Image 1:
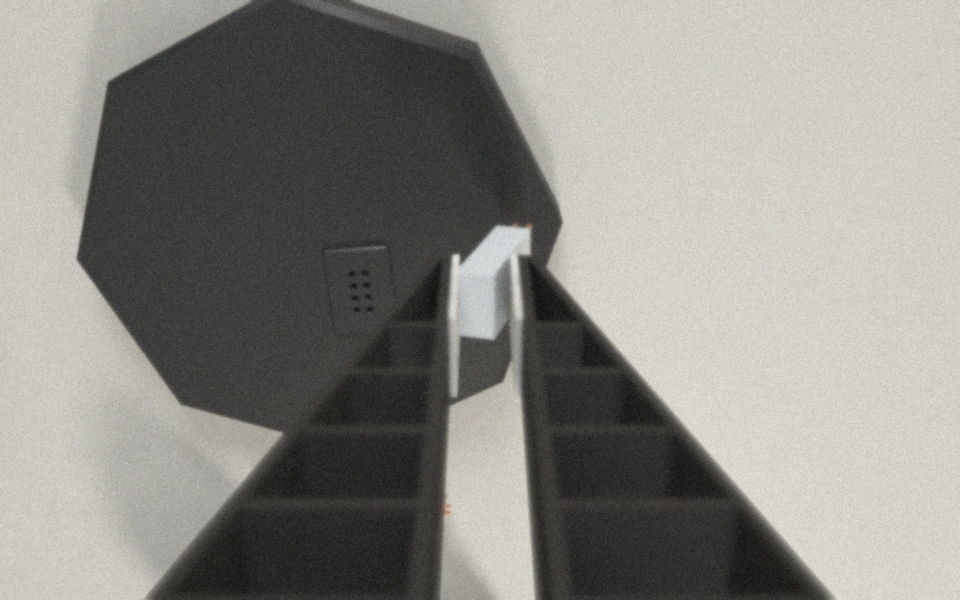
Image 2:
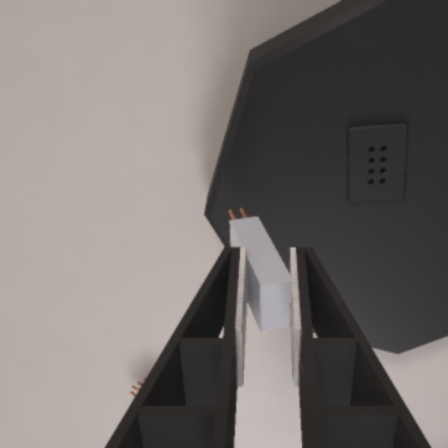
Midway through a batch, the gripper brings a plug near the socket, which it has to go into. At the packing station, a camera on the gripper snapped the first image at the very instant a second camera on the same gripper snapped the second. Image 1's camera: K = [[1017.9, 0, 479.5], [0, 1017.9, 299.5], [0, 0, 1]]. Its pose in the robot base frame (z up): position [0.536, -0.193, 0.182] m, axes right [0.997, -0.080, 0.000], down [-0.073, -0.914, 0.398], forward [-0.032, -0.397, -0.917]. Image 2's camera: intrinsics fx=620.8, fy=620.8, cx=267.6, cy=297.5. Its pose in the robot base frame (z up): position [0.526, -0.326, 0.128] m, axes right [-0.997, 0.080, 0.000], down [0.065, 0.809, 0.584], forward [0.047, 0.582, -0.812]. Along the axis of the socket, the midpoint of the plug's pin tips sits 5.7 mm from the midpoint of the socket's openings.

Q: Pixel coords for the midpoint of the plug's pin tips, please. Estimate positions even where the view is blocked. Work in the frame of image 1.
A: (522, 245)

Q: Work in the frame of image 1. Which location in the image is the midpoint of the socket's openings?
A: (360, 292)

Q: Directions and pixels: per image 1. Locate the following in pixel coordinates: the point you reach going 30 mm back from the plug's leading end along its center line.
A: (476, 304)

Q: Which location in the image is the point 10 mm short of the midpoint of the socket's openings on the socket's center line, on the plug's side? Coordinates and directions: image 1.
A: (355, 313)

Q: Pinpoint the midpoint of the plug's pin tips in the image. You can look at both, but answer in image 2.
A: (236, 225)

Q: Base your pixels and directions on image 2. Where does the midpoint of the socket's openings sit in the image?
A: (377, 165)

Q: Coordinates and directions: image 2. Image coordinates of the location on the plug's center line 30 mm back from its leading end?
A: (275, 304)

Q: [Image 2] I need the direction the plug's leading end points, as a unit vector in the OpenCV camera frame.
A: [-0.28, -0.58, 0.76]

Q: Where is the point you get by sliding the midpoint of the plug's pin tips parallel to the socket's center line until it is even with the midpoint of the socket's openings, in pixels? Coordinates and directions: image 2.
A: (237, 213)

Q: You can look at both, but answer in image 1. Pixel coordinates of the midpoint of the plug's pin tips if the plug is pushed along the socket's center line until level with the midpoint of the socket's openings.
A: (520, 235)

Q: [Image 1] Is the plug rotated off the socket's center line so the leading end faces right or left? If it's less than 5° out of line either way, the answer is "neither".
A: Right

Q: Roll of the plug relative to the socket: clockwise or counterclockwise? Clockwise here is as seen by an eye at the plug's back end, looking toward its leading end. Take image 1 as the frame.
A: Clockwise

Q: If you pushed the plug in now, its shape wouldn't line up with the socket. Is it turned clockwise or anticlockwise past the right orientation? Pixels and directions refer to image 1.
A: It's turned clockwise past it.

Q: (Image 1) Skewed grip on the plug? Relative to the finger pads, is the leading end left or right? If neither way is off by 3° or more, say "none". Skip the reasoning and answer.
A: Right

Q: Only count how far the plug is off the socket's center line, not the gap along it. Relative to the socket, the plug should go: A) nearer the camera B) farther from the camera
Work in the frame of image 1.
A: B

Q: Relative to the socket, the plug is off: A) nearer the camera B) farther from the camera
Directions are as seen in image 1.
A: A

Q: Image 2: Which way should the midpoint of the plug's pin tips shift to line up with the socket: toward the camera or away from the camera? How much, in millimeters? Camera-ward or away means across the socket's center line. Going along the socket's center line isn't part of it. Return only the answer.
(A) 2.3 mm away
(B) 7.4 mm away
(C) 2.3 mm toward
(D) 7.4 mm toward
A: D

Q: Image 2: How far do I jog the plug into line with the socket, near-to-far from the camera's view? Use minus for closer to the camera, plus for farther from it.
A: -7.4 mm
